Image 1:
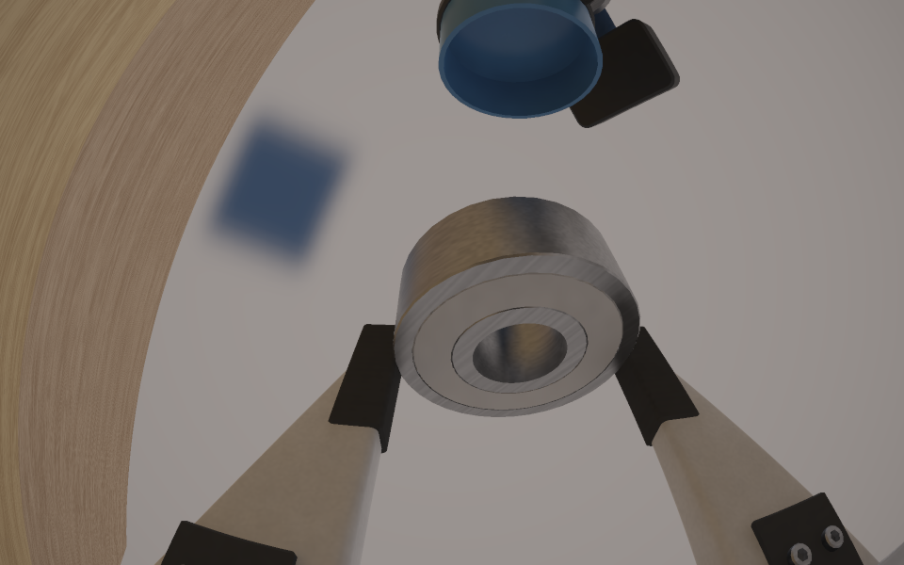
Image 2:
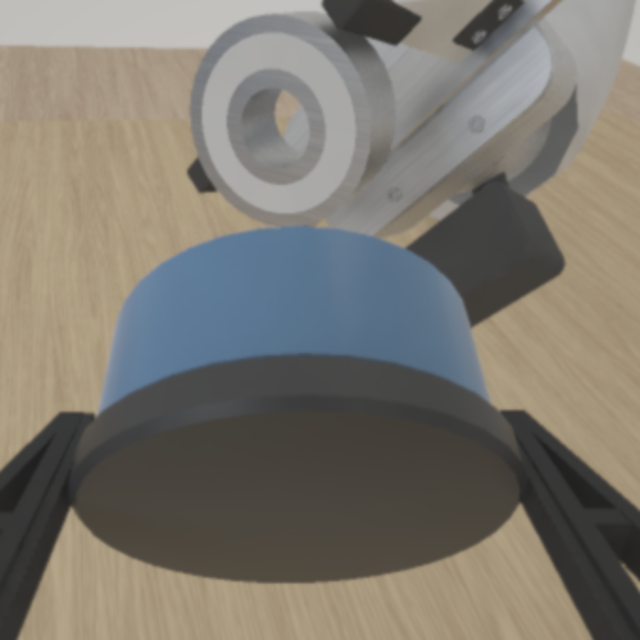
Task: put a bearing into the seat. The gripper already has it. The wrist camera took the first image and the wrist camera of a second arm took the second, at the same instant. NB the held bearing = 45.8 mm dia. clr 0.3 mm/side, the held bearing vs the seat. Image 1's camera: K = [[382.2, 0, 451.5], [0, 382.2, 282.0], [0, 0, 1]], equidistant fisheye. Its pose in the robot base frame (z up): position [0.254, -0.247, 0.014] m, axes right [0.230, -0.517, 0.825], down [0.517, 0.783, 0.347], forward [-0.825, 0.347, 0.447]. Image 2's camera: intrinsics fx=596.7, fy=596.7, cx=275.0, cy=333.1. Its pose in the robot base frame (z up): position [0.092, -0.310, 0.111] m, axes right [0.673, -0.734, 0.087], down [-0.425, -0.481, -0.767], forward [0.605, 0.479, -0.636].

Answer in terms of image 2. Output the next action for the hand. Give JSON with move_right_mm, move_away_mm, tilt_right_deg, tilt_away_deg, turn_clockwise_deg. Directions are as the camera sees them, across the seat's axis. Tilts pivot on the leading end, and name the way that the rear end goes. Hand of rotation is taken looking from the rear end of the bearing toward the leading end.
{"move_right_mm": 2.0, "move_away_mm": -7.6, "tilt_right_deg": -28, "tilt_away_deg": -22, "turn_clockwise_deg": 0}
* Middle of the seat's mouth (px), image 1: (521, 68)
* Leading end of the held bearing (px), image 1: (509, 293)
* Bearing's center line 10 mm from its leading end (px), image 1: (515, 328)
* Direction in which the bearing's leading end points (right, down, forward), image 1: [-0.01, -0.65, 0.76]
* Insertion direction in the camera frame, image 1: [0.02, -0.97, 0.25]
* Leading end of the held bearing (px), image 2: (274, 129)
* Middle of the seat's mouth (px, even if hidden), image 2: (291, 357)
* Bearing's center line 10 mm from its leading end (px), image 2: (293, 121)
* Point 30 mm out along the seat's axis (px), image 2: (286, 218)
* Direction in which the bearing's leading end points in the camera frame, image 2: [-0.46, 0.45, -0.76]
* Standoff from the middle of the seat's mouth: 69.0 mm
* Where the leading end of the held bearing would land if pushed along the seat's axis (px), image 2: (278, 386)
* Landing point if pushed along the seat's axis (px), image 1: (498, 59)
